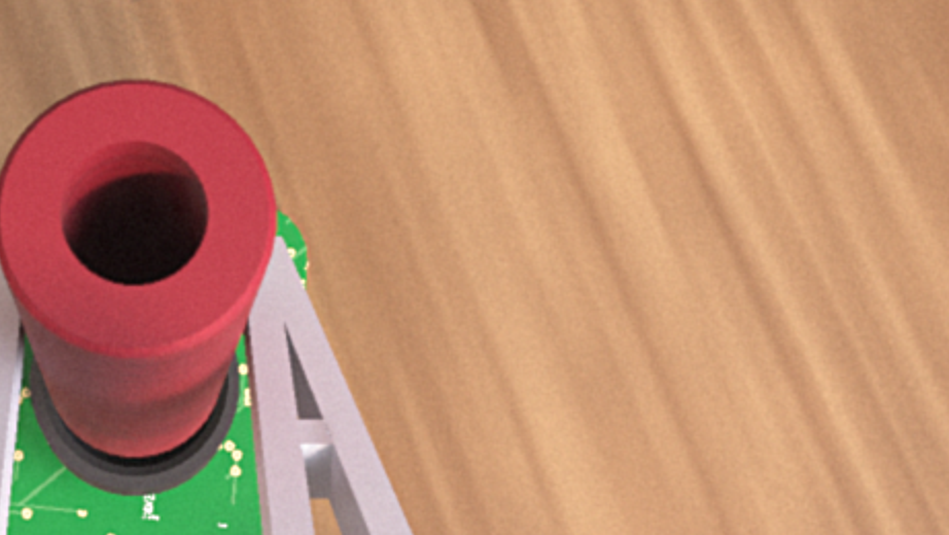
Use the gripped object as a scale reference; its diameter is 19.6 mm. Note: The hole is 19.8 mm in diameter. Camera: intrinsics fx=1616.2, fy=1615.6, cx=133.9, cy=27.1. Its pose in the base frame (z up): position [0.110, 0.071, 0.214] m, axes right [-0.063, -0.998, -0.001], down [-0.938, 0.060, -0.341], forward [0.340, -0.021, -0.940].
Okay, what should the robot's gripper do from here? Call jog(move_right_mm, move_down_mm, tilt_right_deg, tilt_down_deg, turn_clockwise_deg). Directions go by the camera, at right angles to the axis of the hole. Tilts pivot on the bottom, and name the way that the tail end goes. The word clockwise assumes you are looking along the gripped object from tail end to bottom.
jog(0.1, 0.0, 0, 0, 0)

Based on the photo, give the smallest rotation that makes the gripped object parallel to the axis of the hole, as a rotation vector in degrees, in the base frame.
[0, 0, 0]

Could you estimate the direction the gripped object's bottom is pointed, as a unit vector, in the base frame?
[0.00, 0.00, -1.00]
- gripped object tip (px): (134, 365)
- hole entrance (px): (135, 380)
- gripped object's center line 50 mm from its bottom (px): (134, 278)
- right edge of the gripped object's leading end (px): (222, 365)
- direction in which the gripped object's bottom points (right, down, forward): [0.00, 0.34, 0.94]
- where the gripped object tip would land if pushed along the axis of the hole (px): (134, 380)
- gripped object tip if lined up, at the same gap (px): (135, 365)
